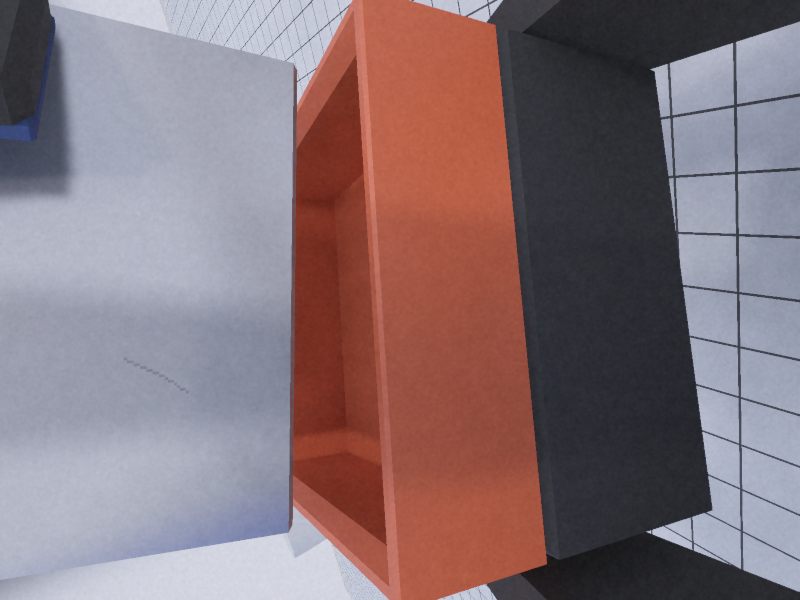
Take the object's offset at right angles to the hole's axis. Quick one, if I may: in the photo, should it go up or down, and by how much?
Down, 1 mm
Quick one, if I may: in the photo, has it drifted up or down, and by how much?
Up, 1 mm
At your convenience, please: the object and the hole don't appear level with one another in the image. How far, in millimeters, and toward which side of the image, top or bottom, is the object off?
Toward the top, 1 mm
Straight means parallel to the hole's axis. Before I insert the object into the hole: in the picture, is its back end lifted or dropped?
Lifted
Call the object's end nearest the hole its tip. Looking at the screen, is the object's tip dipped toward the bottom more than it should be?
Yes
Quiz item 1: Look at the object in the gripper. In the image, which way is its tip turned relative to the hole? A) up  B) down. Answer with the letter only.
B
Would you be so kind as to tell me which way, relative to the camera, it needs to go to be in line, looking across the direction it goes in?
Away from the camera
